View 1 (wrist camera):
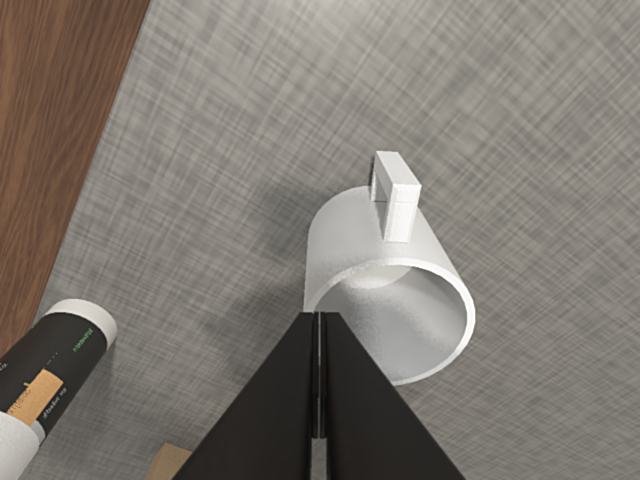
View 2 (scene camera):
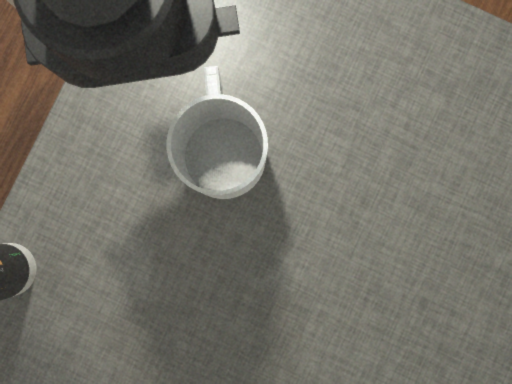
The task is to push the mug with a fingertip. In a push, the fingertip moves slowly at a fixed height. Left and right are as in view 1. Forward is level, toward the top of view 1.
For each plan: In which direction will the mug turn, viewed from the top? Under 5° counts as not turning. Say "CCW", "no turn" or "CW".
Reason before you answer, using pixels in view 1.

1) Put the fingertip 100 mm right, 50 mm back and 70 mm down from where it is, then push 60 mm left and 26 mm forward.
Center of mass: (375, 263)
Path: (514, 305) to (403, 263)
Looking along the push, its line passes 24 mm right of the center of mass.
Pushing on the right turns it counterclockwise.
Answer: CCW
